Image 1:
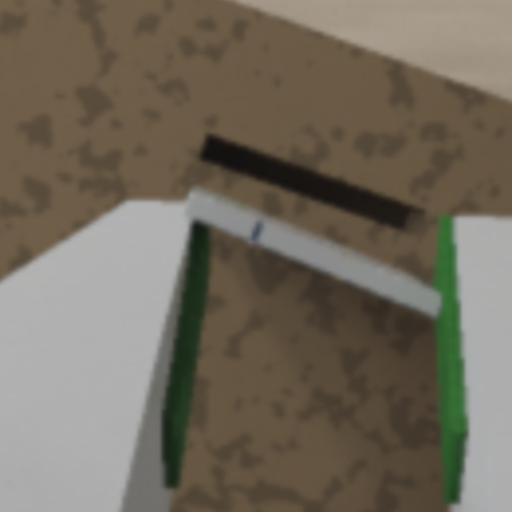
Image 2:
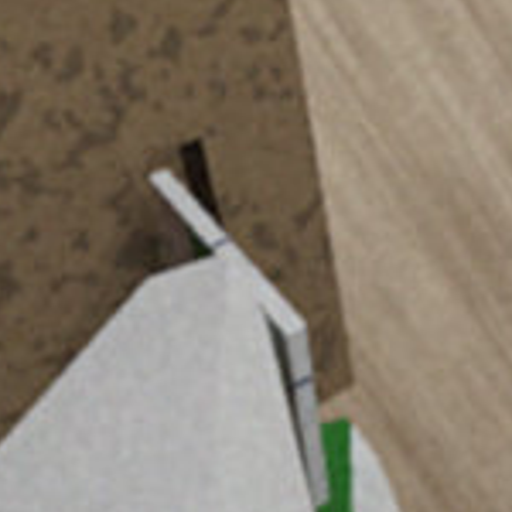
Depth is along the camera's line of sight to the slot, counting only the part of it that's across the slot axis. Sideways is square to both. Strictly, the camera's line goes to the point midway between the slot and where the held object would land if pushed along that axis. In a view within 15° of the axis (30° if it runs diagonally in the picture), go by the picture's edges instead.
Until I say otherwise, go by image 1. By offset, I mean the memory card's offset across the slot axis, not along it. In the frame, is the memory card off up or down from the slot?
down
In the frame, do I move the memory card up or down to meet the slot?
up
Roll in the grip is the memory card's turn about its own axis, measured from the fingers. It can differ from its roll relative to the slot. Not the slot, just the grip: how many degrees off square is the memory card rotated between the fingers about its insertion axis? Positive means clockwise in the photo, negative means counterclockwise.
20°
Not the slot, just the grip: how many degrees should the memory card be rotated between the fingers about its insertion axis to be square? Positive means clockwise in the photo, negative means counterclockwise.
-20°
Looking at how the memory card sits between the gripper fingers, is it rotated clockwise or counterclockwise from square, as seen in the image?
Clockwise
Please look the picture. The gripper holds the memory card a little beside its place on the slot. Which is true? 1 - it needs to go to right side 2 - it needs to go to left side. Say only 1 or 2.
1
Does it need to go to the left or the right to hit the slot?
right
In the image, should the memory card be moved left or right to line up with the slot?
Right
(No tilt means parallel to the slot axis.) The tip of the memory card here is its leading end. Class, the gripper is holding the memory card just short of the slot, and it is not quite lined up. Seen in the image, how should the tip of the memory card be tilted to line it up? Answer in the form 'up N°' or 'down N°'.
down 2°
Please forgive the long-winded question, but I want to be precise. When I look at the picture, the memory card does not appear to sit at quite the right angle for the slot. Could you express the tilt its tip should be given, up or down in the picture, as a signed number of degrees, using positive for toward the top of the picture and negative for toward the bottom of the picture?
-2°
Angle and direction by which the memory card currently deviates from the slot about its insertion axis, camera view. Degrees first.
3° clockwise
